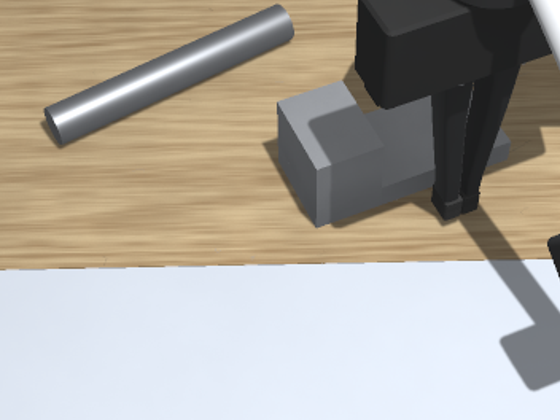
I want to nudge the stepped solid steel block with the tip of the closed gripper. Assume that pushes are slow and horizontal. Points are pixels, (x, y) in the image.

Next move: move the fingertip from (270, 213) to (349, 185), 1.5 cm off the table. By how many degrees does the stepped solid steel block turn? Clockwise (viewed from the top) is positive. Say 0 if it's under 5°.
-11
